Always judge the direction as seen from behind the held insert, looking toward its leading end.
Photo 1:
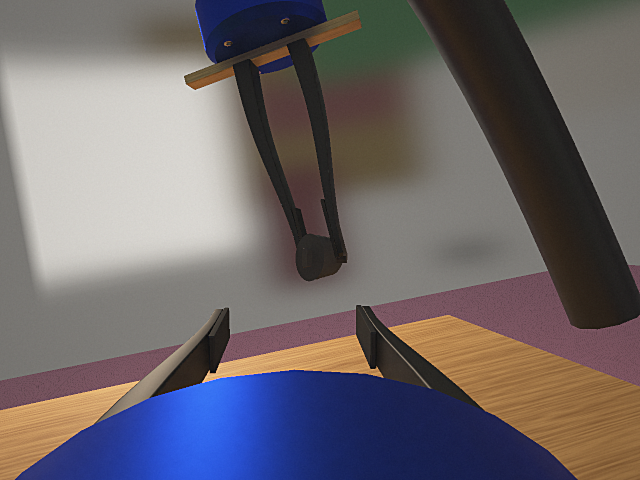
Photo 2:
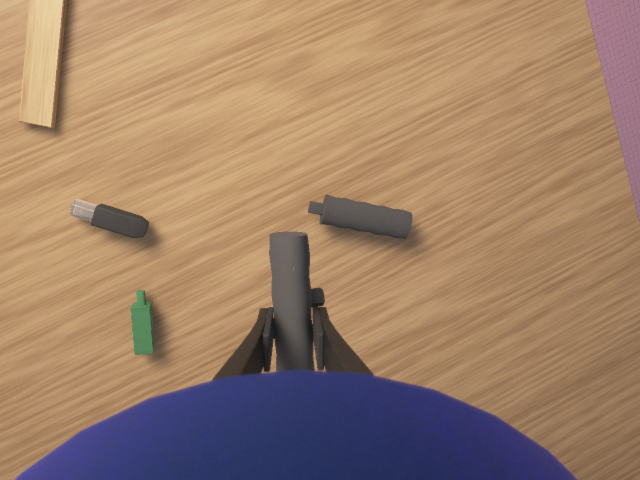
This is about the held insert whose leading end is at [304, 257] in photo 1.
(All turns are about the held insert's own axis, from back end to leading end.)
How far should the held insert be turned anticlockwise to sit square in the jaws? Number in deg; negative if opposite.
-17

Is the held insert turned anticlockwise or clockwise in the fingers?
anticlockwise
